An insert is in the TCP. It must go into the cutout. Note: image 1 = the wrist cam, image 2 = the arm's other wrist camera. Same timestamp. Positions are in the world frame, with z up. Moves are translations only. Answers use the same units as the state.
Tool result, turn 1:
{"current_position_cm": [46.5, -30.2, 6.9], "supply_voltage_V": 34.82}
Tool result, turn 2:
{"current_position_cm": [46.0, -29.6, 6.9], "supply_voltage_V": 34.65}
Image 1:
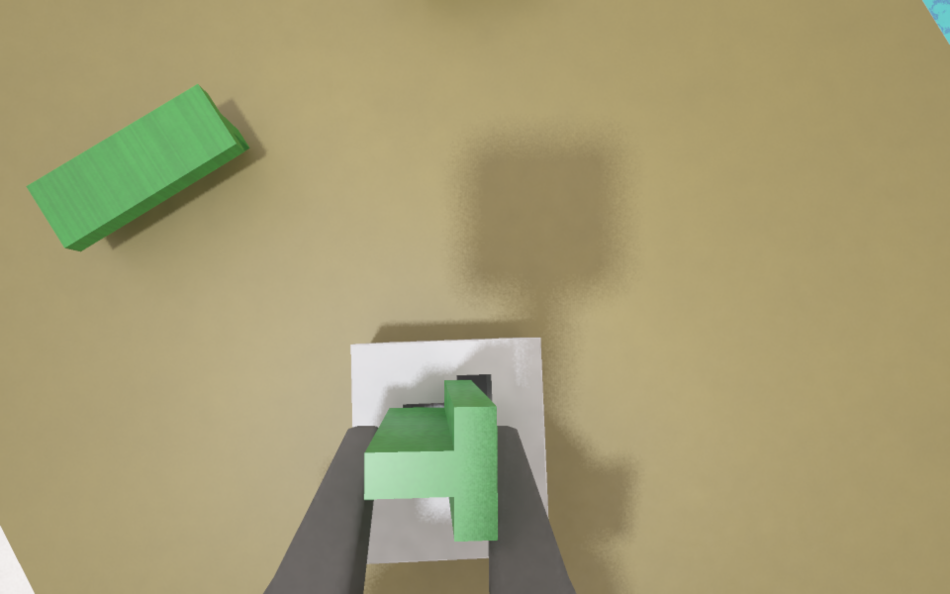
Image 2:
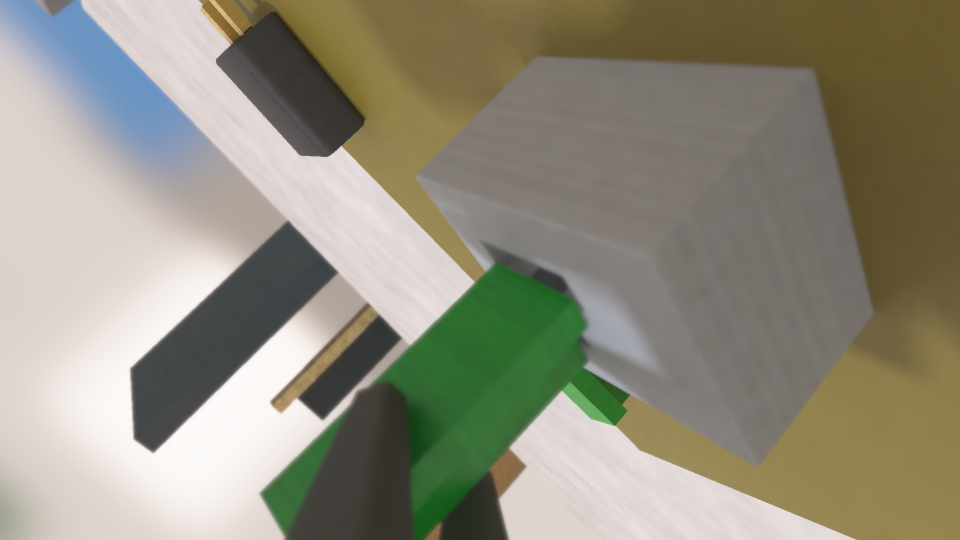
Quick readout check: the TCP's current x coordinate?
46.0
